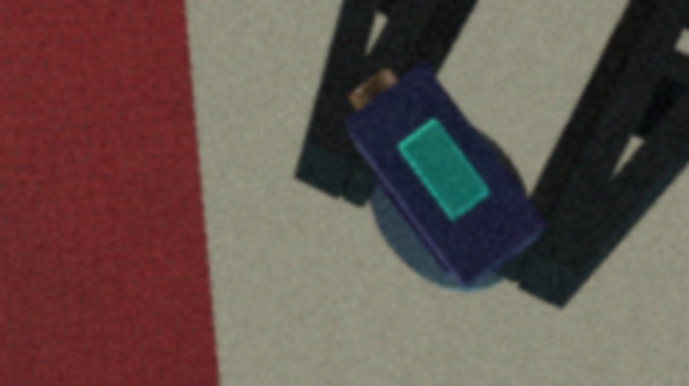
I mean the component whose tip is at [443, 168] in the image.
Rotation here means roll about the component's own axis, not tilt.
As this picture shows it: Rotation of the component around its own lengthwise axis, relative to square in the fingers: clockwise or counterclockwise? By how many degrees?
27° clockwise

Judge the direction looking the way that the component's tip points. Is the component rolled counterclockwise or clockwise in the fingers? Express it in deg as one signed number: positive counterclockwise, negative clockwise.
27

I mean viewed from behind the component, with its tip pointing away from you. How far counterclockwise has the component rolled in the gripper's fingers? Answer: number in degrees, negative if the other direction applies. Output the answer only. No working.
27

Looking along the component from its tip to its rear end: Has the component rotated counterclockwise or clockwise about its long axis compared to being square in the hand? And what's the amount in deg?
27° clockwise
